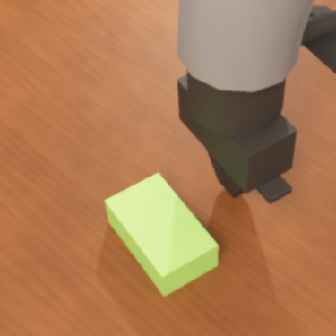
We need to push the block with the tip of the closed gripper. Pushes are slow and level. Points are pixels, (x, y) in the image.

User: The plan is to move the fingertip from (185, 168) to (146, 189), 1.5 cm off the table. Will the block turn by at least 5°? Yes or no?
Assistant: Yes
